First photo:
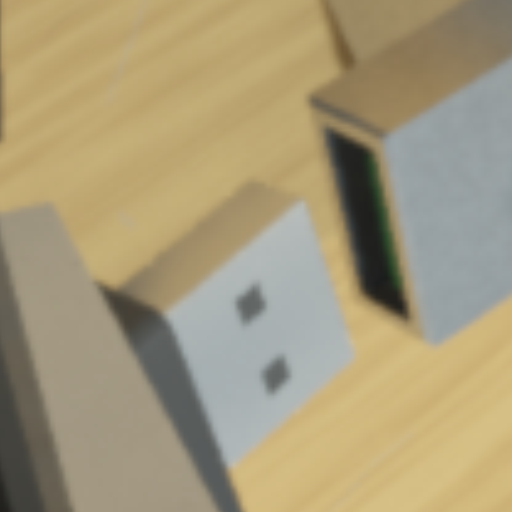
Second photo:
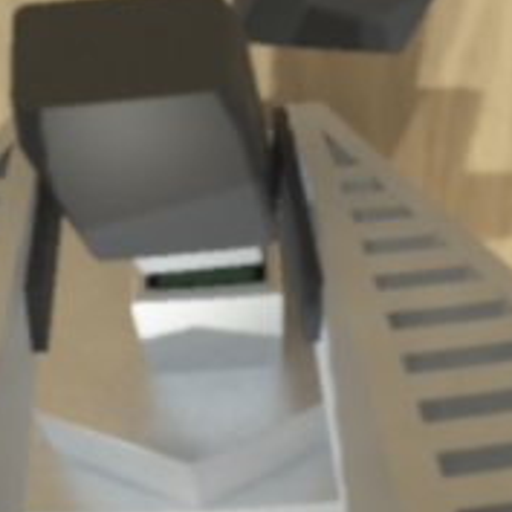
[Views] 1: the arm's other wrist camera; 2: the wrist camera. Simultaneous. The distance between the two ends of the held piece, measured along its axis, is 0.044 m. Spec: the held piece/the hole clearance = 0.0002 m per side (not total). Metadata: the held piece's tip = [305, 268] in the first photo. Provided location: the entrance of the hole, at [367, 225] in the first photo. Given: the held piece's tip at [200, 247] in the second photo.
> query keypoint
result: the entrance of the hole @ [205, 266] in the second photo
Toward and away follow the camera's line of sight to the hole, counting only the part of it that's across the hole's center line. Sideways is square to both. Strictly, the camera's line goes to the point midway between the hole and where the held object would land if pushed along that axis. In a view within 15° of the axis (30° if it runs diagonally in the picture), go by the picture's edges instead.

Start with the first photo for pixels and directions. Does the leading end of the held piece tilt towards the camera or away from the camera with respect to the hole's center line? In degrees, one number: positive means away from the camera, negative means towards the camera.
2
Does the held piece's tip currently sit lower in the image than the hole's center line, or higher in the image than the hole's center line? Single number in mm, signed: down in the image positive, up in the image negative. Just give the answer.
0.2
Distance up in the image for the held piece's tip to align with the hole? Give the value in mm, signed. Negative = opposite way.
0.2
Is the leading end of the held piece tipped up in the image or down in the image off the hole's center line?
Up
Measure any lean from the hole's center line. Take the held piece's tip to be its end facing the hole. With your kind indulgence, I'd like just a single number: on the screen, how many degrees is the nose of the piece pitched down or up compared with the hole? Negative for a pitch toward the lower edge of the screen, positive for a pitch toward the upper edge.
+8°
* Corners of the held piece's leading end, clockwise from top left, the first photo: [250, 175], [306, 196], [358, 357], [305, 333]
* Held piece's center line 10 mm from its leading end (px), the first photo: [181, 374]
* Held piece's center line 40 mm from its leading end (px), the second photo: [126, 71]
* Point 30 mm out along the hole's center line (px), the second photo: [186, 117]
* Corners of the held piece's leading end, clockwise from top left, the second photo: [139, 232], [259, 220], [263, 262], [141, 274]
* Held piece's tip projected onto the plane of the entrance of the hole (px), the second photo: [203, 266]
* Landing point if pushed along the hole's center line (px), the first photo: [368, 228]
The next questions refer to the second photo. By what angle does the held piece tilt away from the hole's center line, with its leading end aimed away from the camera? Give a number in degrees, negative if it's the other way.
6
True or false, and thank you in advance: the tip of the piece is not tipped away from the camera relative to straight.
False
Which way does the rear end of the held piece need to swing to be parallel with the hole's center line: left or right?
Right
